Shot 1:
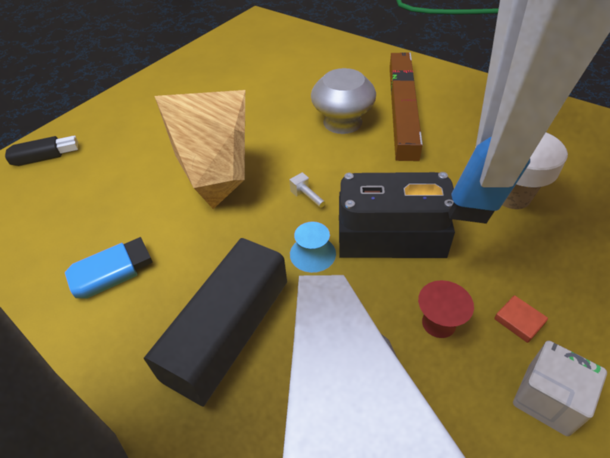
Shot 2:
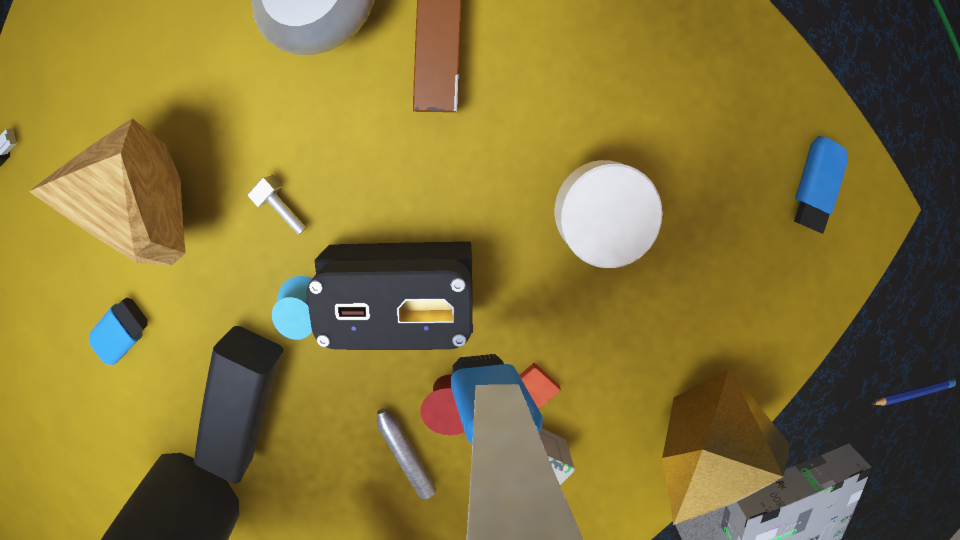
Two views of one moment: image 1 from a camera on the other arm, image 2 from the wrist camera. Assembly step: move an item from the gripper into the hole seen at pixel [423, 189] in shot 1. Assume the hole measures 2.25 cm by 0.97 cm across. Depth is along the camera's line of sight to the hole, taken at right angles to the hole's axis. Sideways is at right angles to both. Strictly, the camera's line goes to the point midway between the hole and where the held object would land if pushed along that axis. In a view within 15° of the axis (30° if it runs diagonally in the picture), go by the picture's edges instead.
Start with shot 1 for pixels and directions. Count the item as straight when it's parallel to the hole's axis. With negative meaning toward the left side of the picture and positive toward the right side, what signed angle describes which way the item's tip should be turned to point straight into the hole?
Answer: +10°
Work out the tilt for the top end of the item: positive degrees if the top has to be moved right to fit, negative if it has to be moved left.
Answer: -10°
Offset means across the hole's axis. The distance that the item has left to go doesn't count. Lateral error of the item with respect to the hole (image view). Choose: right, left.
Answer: Right
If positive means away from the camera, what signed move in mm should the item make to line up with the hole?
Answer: +16.4 mm
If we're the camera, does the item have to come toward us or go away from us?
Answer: away from us
